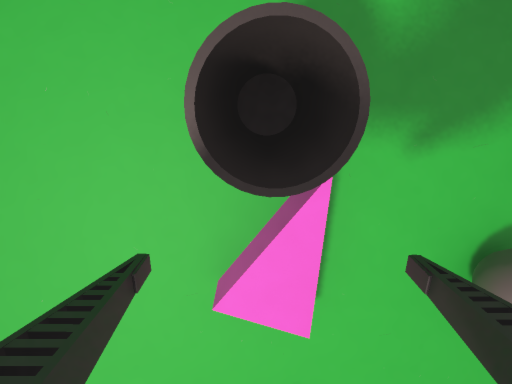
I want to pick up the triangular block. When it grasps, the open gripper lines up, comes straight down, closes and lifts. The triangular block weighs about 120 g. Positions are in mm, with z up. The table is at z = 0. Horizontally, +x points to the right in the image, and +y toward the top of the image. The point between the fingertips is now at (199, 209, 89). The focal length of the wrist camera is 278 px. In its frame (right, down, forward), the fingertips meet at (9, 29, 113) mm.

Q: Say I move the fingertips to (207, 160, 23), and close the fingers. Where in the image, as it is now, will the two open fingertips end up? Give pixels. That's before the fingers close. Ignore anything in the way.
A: (205, 271) and (356, 272)

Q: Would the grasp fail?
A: No.

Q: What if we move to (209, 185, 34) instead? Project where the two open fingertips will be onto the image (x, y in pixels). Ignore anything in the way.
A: (203, 246) and (369, 247)

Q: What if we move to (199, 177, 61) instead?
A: (176, 285) and (368, 286)

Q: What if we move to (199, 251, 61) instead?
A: (162, 147) and (389, 148)

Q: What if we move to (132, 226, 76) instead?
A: (2, 212) and (243, 214)

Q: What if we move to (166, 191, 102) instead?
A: (59, 322) and (330, 323)

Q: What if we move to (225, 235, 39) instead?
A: (226, 169) and (414, 171)

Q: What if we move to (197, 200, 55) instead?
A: (172, 241) and (367, 242)

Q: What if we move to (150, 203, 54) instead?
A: (84, 236) and (279, 237)
